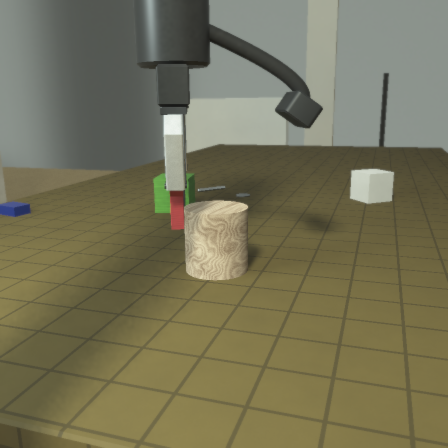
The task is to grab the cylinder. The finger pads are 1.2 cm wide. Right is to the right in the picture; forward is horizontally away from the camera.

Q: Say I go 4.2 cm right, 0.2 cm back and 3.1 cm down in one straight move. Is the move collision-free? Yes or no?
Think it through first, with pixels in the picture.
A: Path of the gripper's tip: (179, 215) to (221, 245)
Height above the table: 5.6 cm to 2.5 cm
Nothing is in the way.
Answer: Yes
